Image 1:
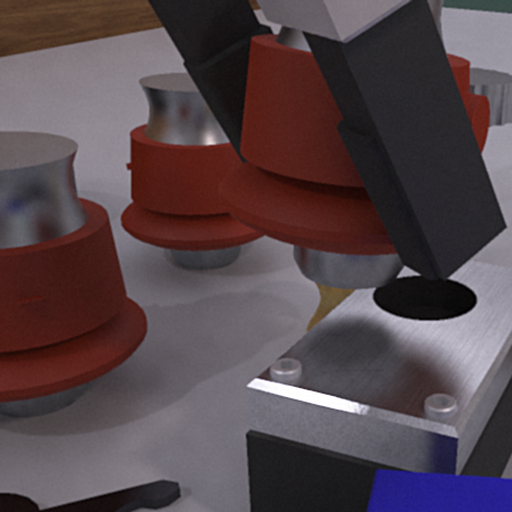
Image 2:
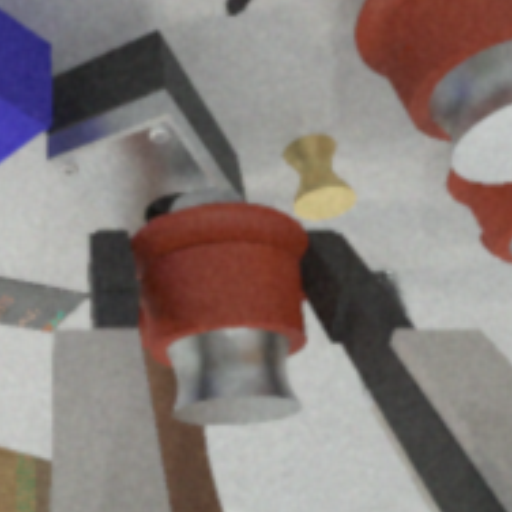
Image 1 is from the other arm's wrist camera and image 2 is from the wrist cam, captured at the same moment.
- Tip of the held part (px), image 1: [349, 270]
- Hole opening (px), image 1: [425, 296]
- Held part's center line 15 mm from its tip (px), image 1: [353, 208]
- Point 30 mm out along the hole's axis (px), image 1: [430, 179]
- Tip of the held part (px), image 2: [206, 205]
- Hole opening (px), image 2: [179, 212]
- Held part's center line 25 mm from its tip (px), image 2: [216, 273]
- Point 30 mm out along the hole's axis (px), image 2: [188, 285]
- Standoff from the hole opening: 9 mm
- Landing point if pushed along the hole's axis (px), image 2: [203, 182]
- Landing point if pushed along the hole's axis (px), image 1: [349, 306]
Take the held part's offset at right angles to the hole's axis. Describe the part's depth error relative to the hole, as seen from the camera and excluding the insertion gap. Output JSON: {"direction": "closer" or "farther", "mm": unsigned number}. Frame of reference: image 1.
{"direction": "closer", "mm": 6}
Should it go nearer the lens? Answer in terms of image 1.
No
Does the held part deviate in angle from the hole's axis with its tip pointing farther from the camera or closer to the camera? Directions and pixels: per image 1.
Closer
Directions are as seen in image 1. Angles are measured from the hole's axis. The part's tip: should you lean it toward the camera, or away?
away
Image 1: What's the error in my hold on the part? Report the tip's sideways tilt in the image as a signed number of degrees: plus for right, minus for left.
-3°
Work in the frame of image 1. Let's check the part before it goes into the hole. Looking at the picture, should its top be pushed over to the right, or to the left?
Left
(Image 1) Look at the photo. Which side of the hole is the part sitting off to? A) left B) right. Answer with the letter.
A
